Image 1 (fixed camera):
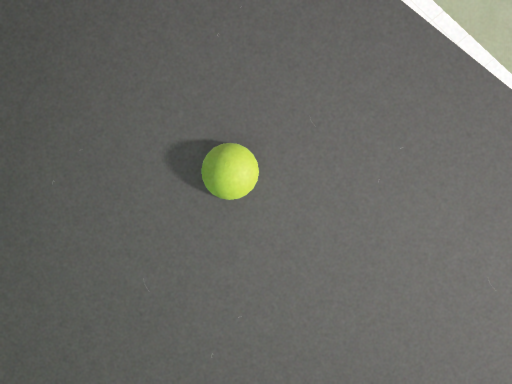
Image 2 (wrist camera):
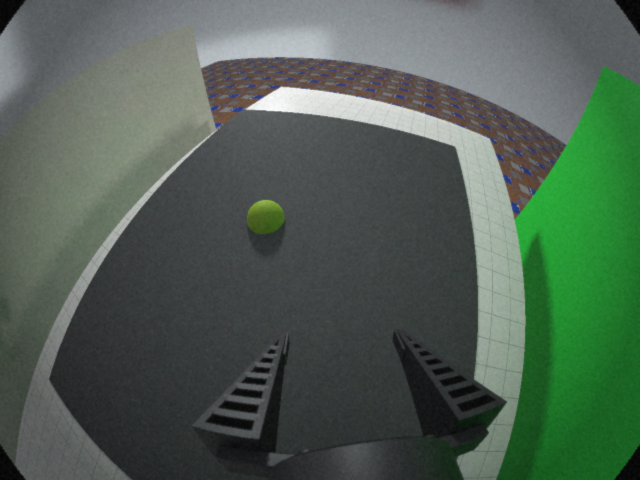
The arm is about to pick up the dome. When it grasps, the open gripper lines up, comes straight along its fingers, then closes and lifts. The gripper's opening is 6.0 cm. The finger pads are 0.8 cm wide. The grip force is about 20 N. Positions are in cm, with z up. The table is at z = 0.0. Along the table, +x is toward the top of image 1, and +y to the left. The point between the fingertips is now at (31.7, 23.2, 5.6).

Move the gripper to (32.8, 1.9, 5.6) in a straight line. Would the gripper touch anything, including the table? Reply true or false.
false
